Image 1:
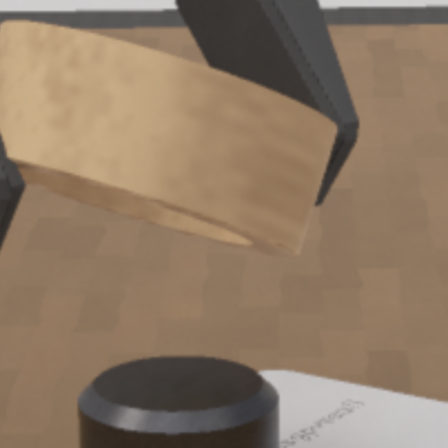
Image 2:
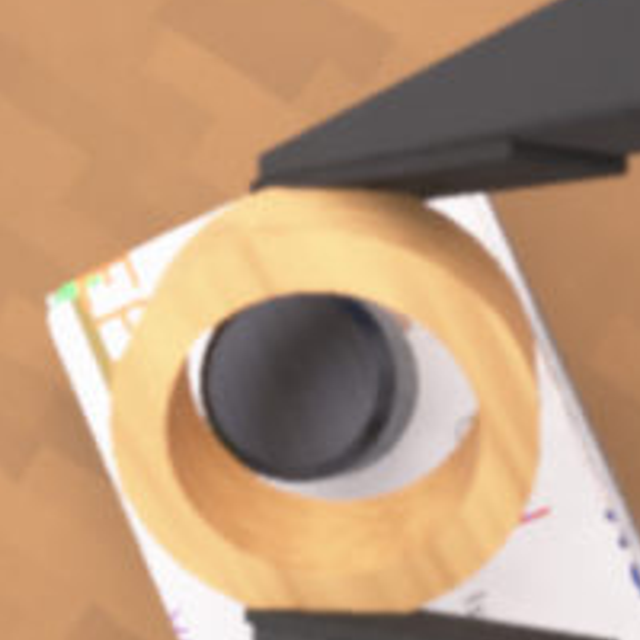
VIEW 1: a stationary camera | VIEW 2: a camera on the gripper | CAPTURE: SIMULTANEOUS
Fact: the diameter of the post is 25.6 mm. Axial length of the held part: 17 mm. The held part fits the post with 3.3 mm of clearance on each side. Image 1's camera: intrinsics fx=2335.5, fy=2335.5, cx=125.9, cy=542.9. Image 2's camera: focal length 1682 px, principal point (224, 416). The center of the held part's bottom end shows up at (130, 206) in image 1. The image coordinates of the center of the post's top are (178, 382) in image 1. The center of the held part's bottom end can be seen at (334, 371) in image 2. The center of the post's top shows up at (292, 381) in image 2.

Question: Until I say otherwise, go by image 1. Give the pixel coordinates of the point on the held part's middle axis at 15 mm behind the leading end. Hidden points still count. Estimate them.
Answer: (165, 91)
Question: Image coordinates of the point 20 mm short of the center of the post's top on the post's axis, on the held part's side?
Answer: (175, 229)
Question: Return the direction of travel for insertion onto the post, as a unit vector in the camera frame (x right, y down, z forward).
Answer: [0.03, 0.92, 0.39]
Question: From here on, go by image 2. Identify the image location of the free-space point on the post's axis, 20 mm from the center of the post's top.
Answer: (250, 378)
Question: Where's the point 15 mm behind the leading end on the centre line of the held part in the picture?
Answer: (322, 431)
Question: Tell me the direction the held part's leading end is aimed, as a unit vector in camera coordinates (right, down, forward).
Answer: [0.14, -0.43, 0.89]
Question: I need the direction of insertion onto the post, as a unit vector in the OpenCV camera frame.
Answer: [0.27, 0.00, 0.96]
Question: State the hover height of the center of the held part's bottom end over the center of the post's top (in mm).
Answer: 20.8 mm
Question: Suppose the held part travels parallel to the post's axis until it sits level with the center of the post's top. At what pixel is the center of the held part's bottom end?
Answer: (370, 375)
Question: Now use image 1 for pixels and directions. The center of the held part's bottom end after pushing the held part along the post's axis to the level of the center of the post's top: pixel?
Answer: (134, 363)
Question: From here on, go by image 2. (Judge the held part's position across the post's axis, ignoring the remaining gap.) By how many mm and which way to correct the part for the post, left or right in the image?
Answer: 9.8 mm left
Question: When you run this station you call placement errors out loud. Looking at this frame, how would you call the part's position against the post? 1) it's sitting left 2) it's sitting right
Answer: 2
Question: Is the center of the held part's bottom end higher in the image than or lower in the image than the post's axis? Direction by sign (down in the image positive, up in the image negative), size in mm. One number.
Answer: -0.7
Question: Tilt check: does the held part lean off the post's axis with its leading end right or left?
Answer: left
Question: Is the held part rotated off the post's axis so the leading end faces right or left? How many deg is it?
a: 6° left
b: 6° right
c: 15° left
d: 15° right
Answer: a
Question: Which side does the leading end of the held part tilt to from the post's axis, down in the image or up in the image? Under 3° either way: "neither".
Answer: up
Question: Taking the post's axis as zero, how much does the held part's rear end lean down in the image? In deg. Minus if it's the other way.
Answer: +25
